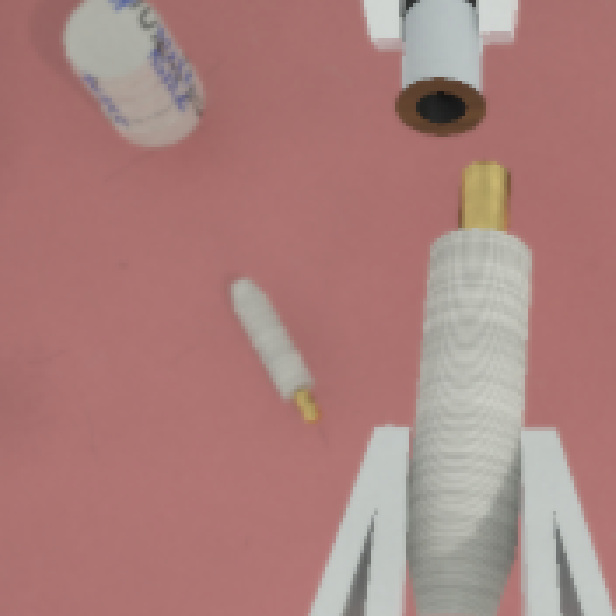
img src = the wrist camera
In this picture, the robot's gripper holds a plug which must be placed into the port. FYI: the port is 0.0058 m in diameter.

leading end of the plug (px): (487, 170)
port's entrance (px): (441, 107)
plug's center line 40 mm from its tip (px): (463, 510)
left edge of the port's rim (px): (416, 107)
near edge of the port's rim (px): (441, 91)
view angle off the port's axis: 52 degrees
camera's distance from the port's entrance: 14.3 cm
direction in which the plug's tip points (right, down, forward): [0.06, -0.92, 0.39]
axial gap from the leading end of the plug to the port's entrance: 8 mm
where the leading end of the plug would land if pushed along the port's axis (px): (487, 109)
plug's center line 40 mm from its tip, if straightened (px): (483, 510)
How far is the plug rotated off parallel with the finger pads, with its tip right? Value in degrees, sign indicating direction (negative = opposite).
3
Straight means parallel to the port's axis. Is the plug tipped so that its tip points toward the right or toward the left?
Its tip points toward the right.
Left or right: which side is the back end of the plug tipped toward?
Left
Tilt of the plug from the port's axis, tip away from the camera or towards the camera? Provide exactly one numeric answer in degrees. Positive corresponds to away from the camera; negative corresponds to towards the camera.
0
